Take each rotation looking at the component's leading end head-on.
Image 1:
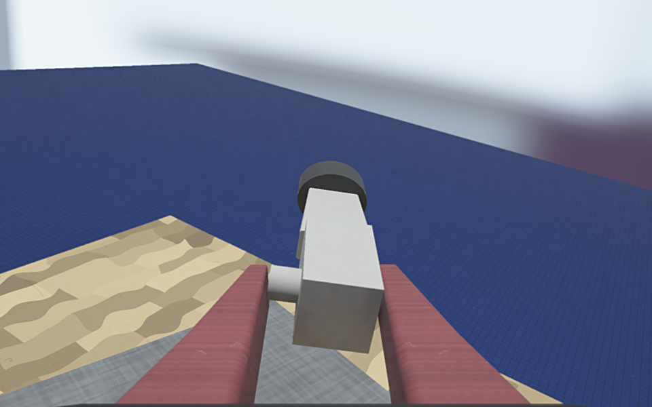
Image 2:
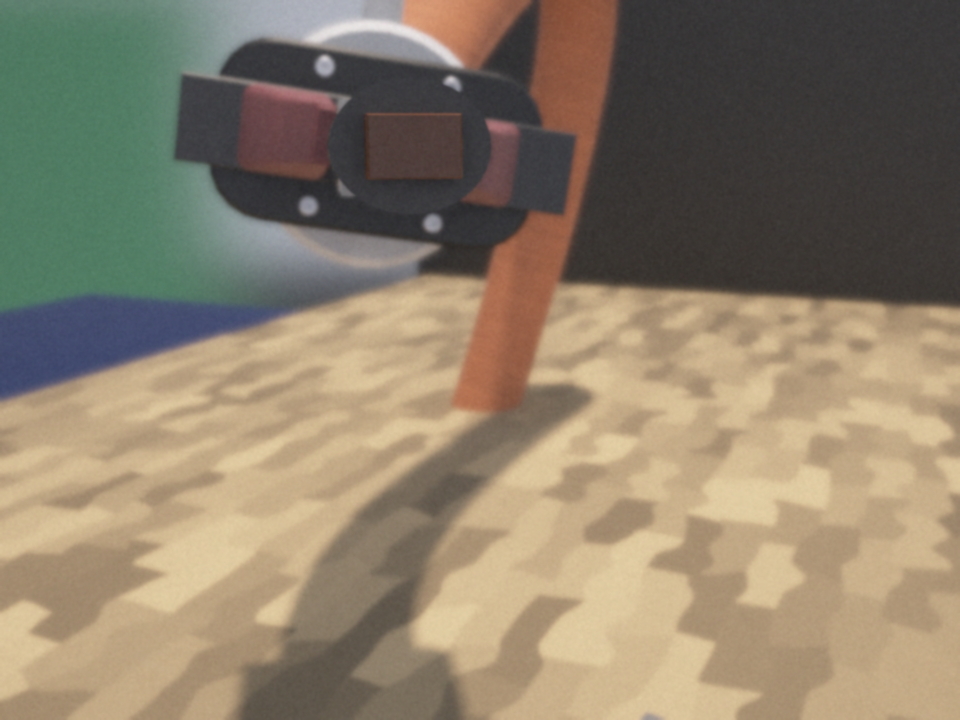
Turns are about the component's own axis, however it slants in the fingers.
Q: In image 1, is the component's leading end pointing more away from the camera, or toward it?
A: Away
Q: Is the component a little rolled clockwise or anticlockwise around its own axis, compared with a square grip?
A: Anticlockwise
